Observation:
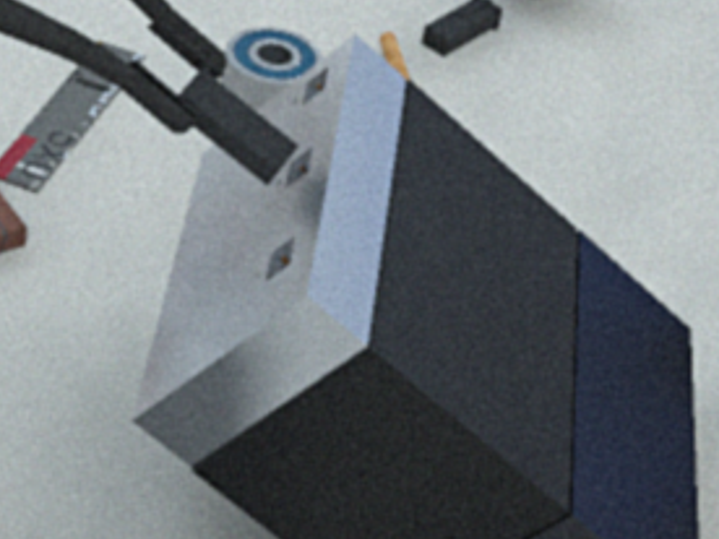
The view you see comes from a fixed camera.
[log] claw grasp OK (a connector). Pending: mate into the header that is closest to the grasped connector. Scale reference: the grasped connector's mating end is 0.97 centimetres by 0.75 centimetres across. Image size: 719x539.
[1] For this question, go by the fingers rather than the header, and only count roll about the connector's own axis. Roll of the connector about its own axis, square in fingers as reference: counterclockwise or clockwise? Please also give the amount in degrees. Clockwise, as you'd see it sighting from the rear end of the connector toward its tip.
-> Hard to tell from this view: somewhere between 14° clockwise and 14° counterclockwise. A closer look or another angle would help.
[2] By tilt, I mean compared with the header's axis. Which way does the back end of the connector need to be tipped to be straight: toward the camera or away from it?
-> The back end needs to be tipped toward the camera.
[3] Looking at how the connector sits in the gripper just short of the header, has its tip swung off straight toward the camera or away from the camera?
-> Its tip has swung 20° toward the camera.
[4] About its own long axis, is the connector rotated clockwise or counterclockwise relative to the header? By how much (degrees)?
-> Hard to tell from this view: somewhere between 33° clockwise and 5° clockwise. I'd look again from closer, or from another side.
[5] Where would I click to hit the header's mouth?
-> (298, 167)
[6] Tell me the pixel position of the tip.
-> (283, 166)
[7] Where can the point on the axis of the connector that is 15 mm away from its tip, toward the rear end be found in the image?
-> (231, 124)
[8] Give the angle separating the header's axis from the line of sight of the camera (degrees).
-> 70
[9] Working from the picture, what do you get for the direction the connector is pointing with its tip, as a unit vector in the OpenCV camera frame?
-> [0.78, 0.62, -0.03]
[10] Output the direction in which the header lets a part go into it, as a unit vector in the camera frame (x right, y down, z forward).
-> [0.72, 0.62, 0.31]
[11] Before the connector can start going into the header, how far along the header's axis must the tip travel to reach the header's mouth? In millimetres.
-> 5 mm
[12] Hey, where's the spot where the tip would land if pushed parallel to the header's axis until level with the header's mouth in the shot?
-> (299, 179)
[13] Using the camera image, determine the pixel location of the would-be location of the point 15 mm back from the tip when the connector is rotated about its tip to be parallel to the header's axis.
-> (235, 125)
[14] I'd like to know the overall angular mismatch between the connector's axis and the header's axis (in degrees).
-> 20
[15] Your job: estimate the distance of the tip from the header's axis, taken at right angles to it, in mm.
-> 6
